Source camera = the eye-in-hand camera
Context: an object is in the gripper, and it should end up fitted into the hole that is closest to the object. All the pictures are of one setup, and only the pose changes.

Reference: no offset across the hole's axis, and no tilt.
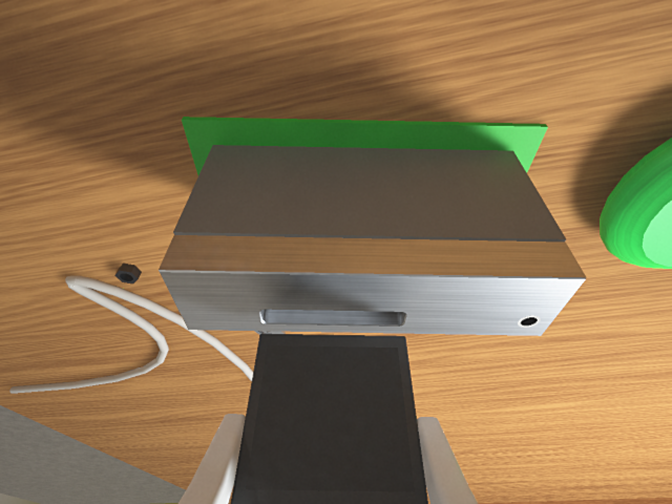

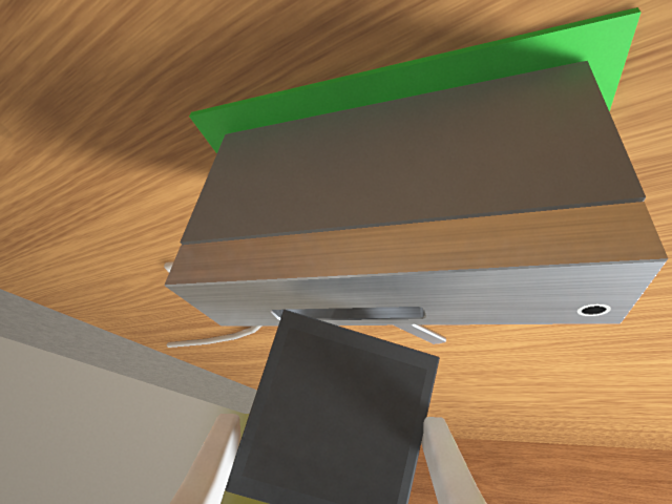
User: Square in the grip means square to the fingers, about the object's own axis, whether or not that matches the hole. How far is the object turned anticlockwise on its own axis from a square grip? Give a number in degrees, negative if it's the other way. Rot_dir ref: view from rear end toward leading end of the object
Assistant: -6
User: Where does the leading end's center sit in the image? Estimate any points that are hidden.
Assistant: [361, 333]
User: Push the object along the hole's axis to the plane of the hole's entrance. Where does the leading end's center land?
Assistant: [363, 310]
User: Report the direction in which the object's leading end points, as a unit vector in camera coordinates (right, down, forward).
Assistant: [0.28, -0.93, 0.24]

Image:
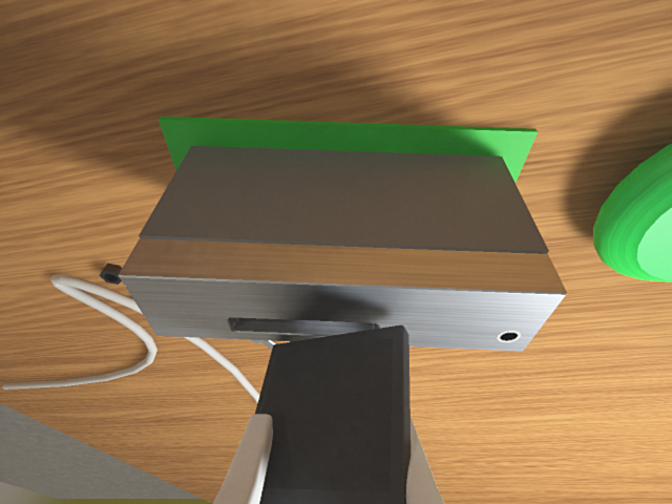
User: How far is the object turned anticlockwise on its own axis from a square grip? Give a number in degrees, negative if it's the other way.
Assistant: 27
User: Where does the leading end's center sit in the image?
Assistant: [336, 339]
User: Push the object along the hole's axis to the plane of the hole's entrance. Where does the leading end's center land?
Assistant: [337, 332]
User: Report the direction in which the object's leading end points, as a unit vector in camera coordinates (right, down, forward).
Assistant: [0.12, -0.71, 0.69]

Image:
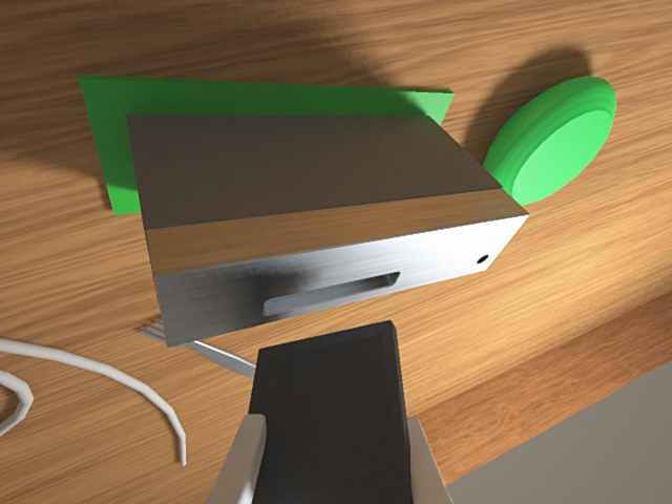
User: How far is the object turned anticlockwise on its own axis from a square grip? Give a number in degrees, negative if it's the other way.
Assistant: 24
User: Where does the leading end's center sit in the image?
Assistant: [324, 339]
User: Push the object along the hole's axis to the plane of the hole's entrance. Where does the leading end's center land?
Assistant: [313, 314]
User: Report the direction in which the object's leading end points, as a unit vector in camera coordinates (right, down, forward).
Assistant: [0.01, -0.72, 0.69]

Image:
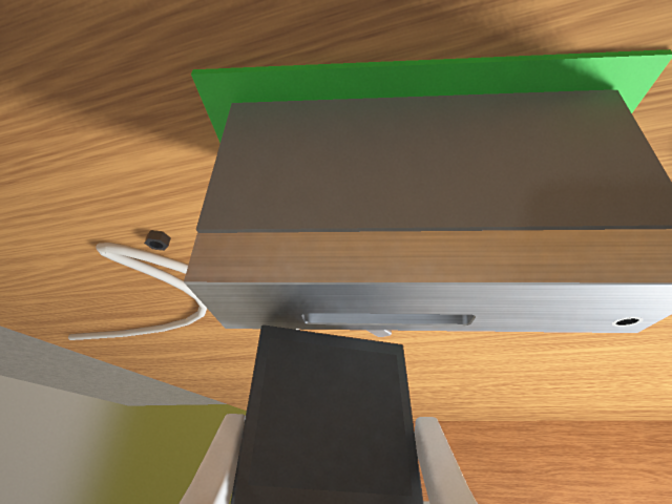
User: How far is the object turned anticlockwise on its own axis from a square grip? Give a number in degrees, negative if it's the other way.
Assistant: -13
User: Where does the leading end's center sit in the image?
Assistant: [332, 339]
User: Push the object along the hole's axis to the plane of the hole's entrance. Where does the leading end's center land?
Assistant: [333, 334]
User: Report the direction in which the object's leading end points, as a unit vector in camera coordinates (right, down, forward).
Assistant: [0.01, -0.72, 0.69]

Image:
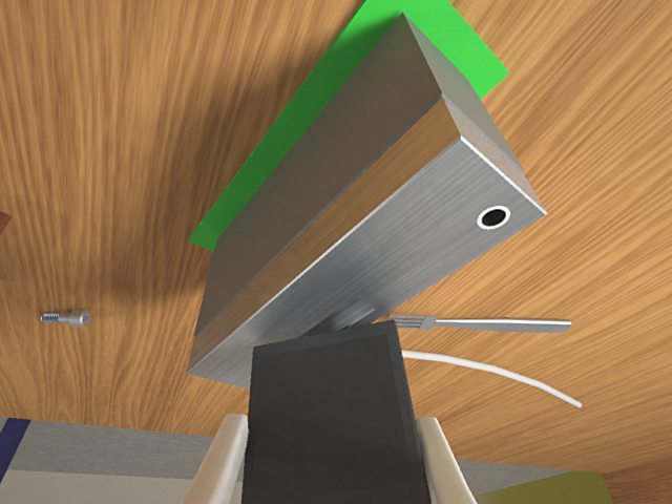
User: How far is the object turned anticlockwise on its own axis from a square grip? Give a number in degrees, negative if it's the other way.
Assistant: 16
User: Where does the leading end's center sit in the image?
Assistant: [324, 337]
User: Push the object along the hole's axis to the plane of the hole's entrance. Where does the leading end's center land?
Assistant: [323, 332]
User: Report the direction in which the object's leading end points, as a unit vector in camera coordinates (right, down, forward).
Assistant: [-0.07, -0.76, 0.64]
